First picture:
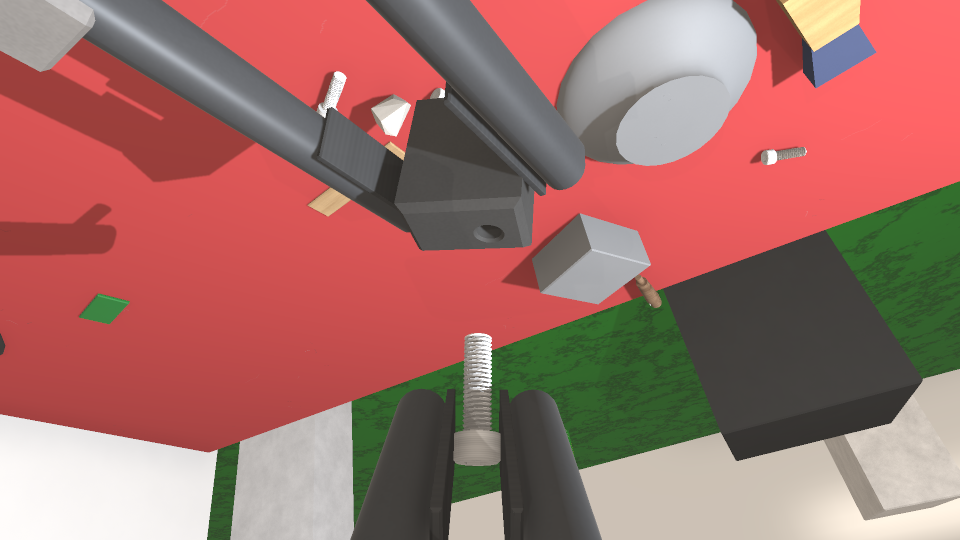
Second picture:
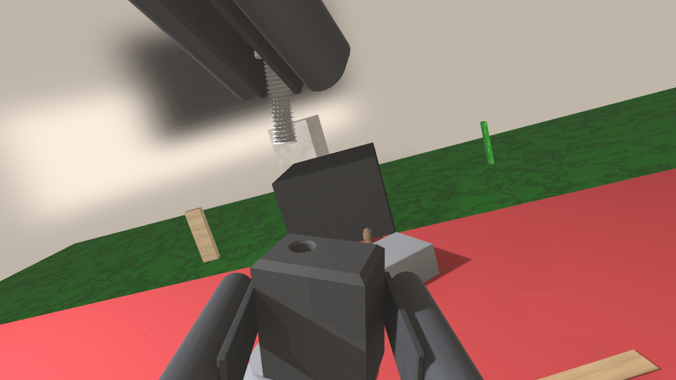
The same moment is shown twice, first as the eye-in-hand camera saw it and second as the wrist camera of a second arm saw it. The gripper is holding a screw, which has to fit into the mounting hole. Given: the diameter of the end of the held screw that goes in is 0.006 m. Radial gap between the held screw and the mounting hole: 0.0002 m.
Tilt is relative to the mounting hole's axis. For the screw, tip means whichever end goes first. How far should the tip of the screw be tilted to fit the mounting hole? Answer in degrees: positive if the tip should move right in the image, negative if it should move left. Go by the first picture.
+5°
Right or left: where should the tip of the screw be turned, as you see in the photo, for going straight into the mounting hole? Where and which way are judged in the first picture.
right
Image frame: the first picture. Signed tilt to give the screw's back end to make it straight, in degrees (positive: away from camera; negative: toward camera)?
-2°
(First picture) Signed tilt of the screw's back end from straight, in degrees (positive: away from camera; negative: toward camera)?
+2°
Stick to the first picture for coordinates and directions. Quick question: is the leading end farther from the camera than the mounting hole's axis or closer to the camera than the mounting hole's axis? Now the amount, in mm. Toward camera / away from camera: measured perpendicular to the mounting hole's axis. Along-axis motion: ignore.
Closer, 4 mm
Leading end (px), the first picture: [477, 337]
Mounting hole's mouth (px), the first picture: [488, 234]
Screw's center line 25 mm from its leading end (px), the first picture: [477, 460]
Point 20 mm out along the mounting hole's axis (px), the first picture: [481, 306]
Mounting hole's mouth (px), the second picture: [302, 246]
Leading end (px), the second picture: [285, 143]
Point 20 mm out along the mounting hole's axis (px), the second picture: [297, 176]
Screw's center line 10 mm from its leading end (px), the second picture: [280, 101]
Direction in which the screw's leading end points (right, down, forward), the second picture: [0.09, 0.97, 0.22]
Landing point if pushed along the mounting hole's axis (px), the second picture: [294, 251]
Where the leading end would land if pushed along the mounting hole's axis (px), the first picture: [489, 225]
